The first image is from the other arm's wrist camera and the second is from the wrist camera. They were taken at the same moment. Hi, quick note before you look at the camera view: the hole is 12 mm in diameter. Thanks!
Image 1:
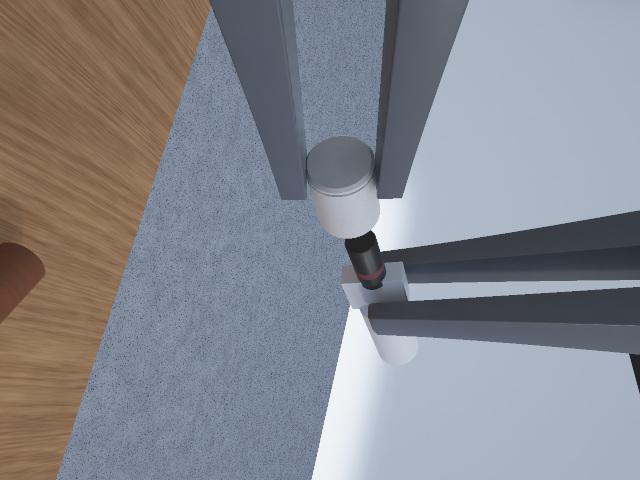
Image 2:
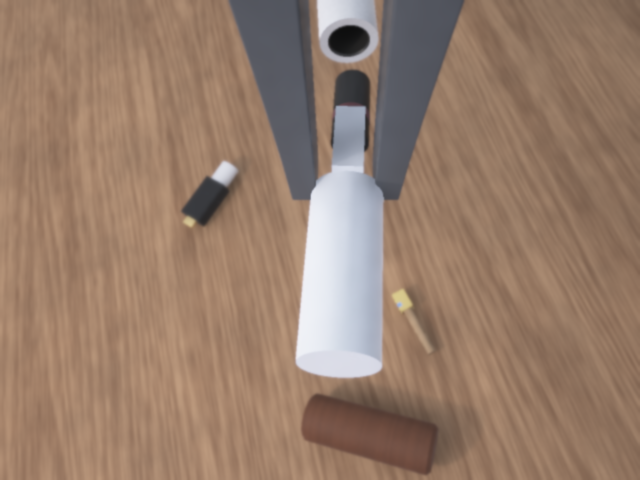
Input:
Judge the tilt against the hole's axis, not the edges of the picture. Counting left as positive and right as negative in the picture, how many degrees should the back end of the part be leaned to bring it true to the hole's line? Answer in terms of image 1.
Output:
5°

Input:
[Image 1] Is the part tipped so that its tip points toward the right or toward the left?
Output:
Its tip points toward the left.

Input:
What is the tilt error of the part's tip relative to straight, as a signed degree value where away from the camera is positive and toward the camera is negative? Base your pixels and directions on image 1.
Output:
+7°

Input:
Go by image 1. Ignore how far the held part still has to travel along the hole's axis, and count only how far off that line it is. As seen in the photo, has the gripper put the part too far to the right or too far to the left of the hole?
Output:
It has put it too far to the right.

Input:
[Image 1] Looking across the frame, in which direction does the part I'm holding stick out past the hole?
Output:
To the right.

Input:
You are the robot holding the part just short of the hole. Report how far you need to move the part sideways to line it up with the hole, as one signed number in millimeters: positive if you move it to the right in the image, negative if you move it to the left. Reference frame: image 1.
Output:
-2 mm
